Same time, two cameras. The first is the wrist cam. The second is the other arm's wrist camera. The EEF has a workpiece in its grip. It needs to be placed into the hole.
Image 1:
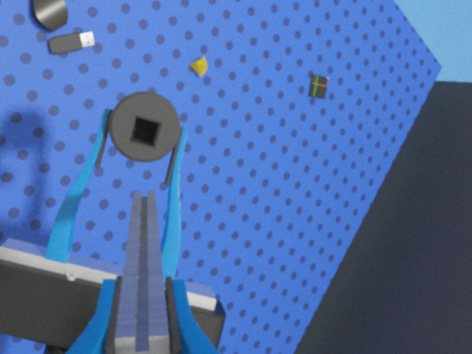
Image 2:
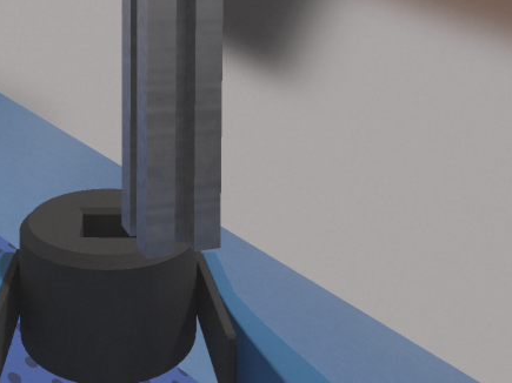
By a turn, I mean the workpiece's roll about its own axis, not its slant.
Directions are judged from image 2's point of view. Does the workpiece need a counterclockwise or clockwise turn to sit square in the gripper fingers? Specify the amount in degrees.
3 deg clockwise

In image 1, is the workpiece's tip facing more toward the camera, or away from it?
away

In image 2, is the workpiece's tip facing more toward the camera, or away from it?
away

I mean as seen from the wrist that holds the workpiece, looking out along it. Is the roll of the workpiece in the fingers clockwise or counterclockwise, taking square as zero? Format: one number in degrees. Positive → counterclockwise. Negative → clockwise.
+3

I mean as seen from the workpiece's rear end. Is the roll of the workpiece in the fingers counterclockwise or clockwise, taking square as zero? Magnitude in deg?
3 deg counterclockwise
